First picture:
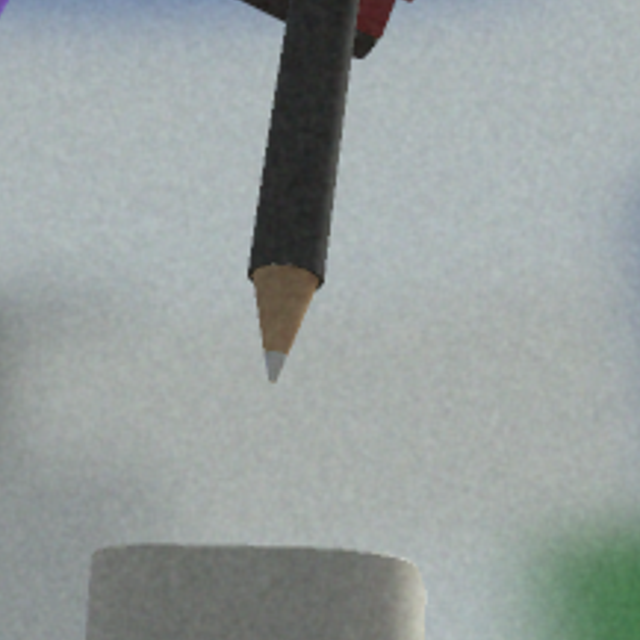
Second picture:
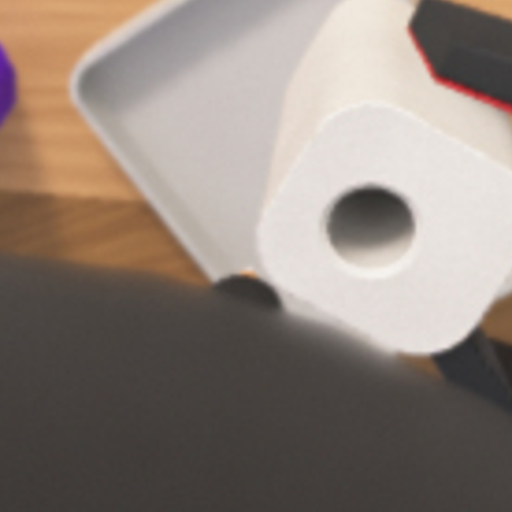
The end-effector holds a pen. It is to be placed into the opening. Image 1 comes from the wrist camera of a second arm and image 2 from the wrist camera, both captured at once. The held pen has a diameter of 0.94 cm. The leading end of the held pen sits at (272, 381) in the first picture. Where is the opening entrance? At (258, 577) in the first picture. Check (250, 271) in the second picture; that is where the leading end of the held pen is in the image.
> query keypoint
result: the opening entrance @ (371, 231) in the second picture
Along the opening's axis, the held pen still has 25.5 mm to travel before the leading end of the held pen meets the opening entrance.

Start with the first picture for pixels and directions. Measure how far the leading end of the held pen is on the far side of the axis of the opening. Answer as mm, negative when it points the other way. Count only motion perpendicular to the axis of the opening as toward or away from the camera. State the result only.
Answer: 14.9
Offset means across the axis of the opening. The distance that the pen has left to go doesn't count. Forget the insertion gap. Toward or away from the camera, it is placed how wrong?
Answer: Too far away from the camera
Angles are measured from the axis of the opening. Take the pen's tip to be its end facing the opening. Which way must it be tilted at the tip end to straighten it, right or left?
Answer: right
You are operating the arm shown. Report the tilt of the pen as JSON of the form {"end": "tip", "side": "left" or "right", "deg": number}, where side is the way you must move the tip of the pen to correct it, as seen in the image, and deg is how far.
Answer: {"end": "tip", "side": "right", "deg": 3.1}
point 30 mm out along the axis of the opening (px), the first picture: (275, 300)
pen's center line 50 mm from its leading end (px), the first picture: (319, 34)
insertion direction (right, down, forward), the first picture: [-0.03, 0.98, -0.18]
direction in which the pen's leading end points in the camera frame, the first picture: [-0.09, 0.98, -0.19]
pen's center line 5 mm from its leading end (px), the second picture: (247, 286)
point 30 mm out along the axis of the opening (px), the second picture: (370, 329)
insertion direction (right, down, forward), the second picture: [0.00, -0.25, 0.97]
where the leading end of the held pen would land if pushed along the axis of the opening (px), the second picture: (266, 194)
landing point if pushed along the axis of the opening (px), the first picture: (260, 596)
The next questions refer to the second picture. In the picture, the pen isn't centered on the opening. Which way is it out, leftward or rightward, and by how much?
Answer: Leftward, 14.4 mm
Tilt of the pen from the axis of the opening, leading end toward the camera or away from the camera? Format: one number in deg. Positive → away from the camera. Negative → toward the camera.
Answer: 3.1
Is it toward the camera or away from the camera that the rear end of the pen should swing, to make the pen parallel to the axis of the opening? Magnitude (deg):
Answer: away, 3.1°
